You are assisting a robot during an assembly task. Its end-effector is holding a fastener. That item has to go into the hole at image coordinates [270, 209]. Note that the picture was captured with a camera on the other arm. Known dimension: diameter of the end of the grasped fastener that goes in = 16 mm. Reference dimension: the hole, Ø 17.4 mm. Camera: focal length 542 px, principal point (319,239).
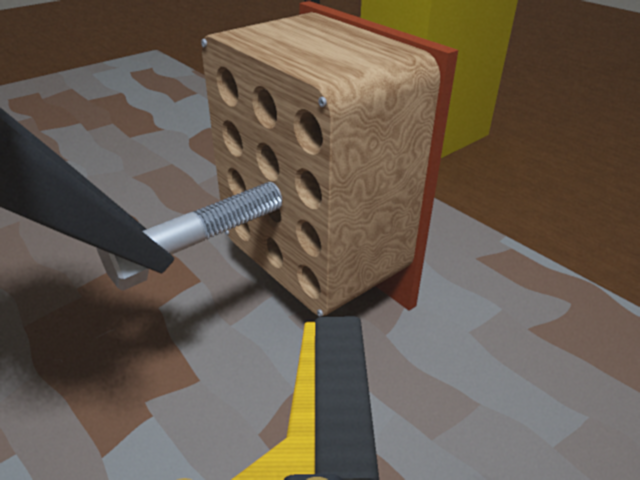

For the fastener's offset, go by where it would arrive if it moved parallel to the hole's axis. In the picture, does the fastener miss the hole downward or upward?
It misses upward in the picture.
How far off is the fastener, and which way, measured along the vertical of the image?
6.4 mm toward the top
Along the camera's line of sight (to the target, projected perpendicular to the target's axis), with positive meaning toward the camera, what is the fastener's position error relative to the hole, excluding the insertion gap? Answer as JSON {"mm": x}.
{"mm": 14.1}
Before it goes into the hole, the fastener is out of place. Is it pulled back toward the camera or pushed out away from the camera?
Pulled back
